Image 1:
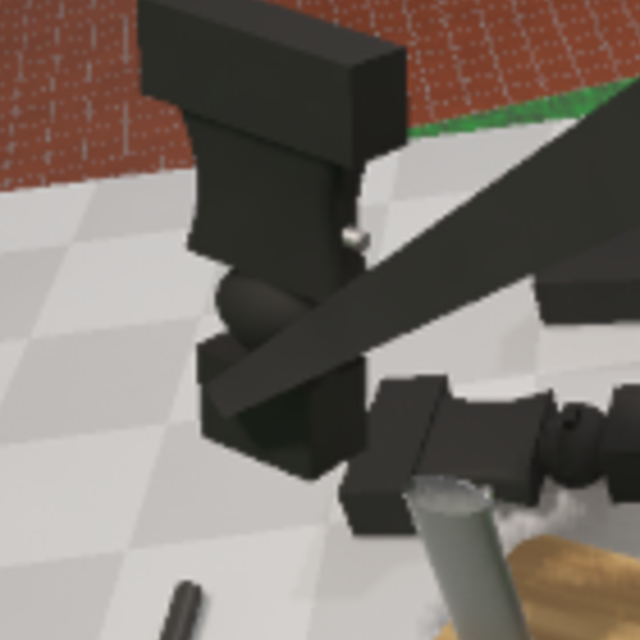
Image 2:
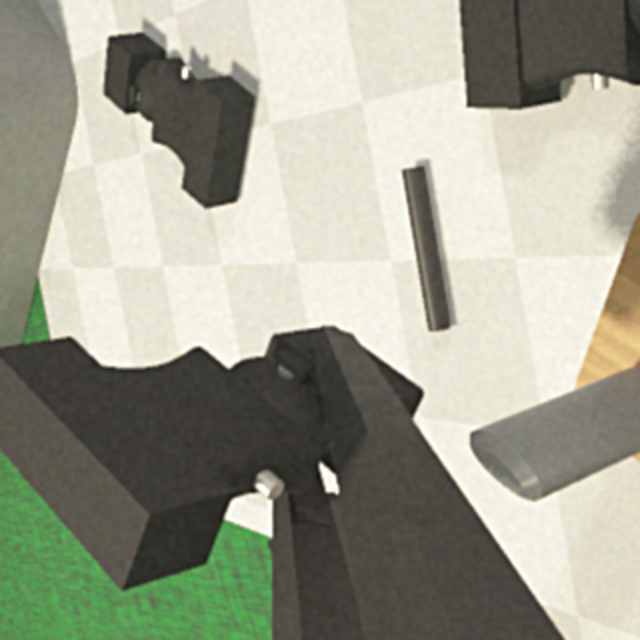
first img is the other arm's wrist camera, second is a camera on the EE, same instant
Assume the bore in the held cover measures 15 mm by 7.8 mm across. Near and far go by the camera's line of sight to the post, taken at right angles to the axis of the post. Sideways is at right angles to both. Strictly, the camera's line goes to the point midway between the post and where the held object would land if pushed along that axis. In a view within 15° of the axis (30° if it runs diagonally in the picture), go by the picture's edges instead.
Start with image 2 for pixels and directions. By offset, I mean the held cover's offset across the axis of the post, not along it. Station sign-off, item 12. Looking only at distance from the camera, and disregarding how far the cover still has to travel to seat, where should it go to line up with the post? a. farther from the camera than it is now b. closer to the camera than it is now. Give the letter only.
b
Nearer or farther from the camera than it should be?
farther
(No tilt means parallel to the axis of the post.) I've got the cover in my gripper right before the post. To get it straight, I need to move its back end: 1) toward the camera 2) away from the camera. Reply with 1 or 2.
2
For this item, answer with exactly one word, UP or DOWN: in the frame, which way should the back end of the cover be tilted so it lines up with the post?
DOWN
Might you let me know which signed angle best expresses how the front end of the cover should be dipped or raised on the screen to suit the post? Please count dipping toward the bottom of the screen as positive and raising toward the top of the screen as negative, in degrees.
-3°
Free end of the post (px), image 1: [442, 485]
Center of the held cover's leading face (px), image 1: [285, 442]
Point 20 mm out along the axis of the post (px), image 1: [404, 371]
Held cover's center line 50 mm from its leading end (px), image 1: [273, 103]
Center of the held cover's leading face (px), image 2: [363, 389]
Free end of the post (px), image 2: [495, 468]
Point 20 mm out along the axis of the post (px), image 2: [388, 515]
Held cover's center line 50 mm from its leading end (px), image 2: [121, 445]
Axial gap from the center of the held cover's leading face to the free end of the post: 0.32 cm
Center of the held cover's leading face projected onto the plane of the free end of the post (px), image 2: [378, 383]
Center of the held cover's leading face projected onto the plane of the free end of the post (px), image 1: [292, 459]
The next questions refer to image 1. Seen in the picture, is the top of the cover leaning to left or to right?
right
